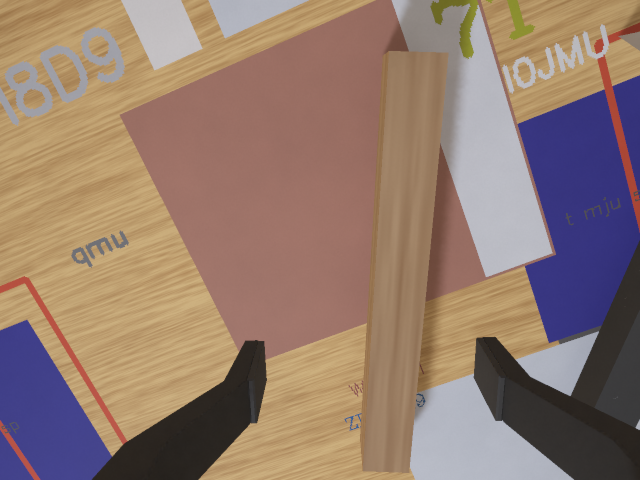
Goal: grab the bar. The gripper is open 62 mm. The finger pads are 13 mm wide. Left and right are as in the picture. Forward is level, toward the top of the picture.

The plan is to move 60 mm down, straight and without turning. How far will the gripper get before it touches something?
All the way

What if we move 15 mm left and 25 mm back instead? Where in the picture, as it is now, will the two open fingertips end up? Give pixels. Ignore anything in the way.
(221, 431) and (419, 430)

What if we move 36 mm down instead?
(278, 310) and (447, 307)

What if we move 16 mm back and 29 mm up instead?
(253, 474) and (501, 472)

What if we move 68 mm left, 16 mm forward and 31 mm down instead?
(83, 273) and (258, 269)

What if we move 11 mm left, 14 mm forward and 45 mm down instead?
(251, 265) and (415, 262)

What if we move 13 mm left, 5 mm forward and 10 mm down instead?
(229, 328) and (425, 325)

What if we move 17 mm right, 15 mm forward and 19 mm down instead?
(323, 291) and (514, 287)

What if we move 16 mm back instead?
(267, 407) and (469, 405)
